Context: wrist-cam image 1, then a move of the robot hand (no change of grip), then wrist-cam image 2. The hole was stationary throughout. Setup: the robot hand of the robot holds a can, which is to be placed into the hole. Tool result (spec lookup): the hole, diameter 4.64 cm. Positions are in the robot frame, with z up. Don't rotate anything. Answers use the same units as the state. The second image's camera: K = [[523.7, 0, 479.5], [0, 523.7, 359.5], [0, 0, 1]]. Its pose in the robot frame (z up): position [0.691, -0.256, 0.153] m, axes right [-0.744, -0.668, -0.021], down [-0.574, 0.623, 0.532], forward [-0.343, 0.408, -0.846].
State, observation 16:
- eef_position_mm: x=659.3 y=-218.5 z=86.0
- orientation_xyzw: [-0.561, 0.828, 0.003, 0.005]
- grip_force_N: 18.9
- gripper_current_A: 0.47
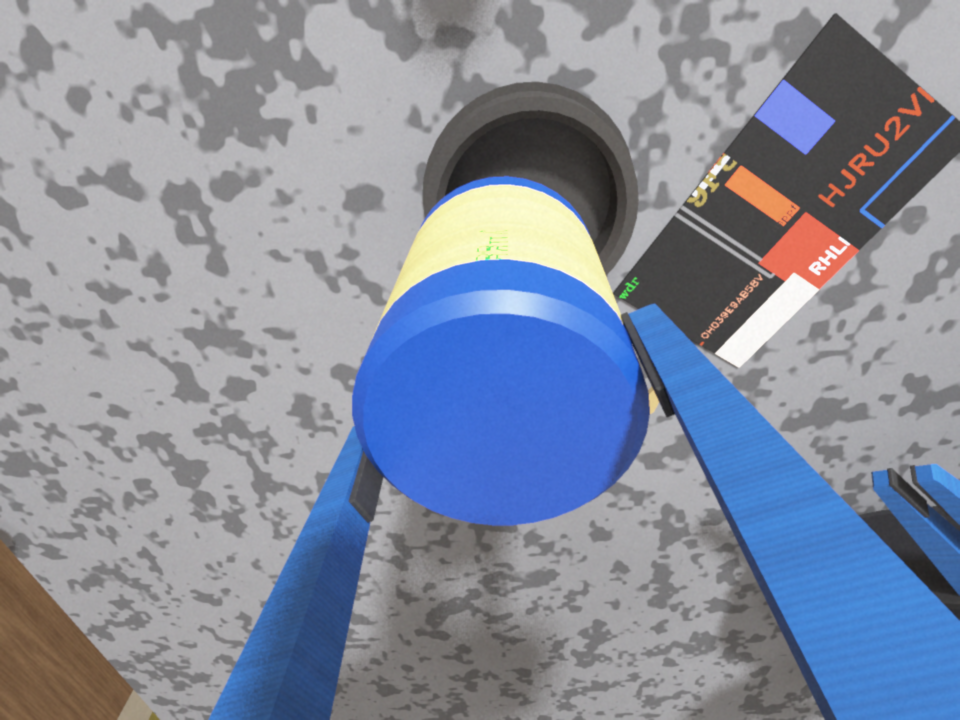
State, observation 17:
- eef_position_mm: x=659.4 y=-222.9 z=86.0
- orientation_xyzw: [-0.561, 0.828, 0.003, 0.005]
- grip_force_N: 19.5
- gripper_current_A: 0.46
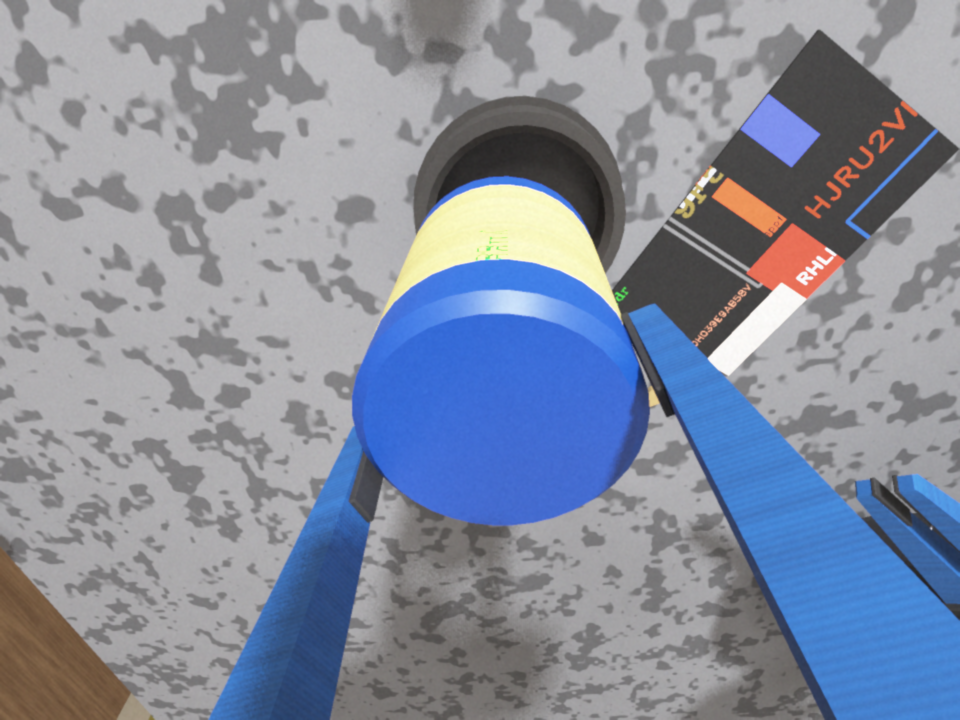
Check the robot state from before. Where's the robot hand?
x=659.4 y=-222.9 z=86.0
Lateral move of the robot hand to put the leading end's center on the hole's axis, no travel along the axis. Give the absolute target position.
x=656.1 y=-226.7 z=86.0
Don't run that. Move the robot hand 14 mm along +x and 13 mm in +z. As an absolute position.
x=673.4 y=-222.9 z=99.0
